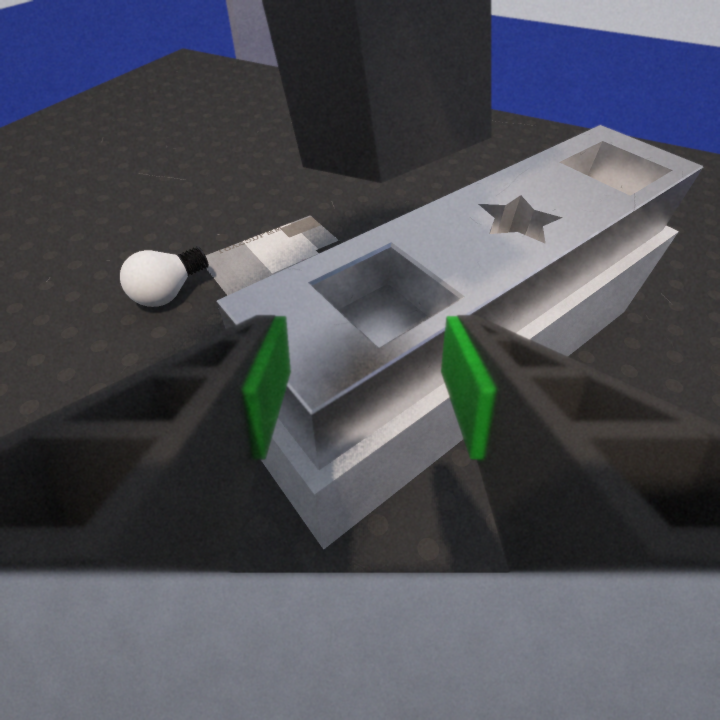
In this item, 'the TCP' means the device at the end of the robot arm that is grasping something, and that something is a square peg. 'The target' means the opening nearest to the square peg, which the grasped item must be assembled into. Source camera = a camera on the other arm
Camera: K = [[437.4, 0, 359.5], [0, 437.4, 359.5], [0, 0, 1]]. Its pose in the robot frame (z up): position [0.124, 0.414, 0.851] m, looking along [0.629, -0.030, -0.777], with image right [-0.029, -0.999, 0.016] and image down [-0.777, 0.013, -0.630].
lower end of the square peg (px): (392, 153)
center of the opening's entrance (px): (385, 289)
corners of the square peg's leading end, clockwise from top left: (302, 167), (400, 131), (491, 137), (381, 183)
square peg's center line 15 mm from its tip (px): (383, 81)
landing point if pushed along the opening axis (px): (382, 284)

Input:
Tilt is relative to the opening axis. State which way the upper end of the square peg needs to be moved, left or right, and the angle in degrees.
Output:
Right, 12 degrees

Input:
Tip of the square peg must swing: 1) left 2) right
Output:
1

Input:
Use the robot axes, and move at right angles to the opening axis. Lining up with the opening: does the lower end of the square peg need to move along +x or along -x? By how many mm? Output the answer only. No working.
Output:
2.4 mm -x

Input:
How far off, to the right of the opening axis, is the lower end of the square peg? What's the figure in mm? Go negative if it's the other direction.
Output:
-1.1

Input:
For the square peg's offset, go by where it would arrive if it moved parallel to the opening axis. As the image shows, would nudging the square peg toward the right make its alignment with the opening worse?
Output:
No

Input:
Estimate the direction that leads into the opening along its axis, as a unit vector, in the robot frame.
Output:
[0.00, 0.00, -1.00]

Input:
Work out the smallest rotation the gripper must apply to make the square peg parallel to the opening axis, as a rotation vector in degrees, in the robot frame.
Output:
[11, -14, 0]

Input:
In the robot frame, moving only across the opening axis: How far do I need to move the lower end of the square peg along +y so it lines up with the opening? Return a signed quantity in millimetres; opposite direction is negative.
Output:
-0.8

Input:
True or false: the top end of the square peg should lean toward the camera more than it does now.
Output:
True

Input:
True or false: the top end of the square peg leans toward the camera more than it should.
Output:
False

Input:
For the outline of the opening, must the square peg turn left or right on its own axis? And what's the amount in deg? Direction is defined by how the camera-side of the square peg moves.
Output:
1° right

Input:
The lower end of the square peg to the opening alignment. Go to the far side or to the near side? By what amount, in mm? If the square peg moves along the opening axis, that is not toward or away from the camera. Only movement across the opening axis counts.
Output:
2.3 mm to the near side
